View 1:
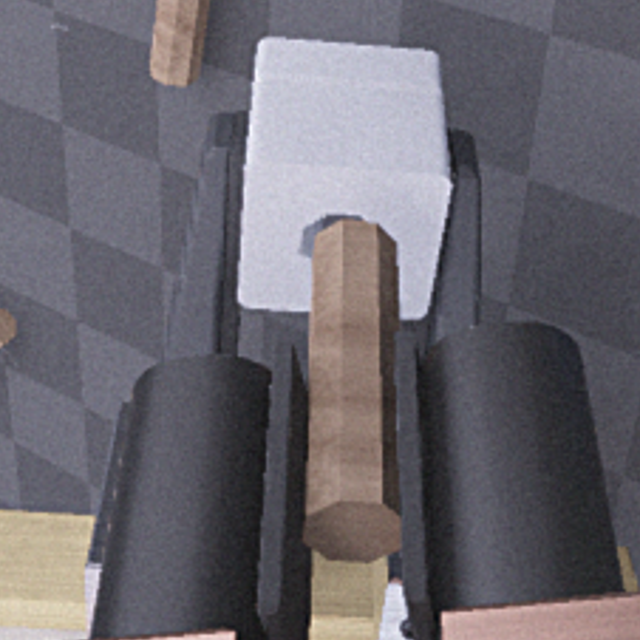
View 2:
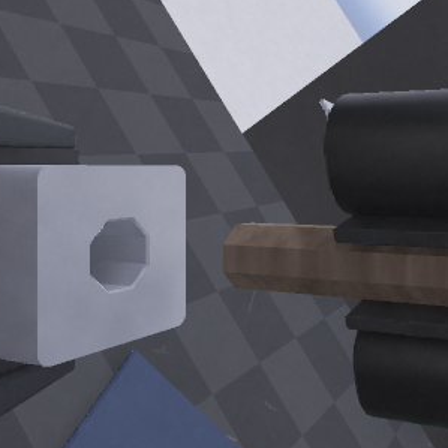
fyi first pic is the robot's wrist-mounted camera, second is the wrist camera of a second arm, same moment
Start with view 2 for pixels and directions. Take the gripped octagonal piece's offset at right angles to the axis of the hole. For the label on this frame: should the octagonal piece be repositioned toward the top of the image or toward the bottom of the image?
Bottom

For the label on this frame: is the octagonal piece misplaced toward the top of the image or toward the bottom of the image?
Top

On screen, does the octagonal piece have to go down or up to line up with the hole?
Down

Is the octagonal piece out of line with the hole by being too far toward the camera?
No

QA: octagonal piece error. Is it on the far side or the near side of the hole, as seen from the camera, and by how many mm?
Far side, 9 mm

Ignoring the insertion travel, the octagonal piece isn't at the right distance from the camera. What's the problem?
It's too far from the camera.
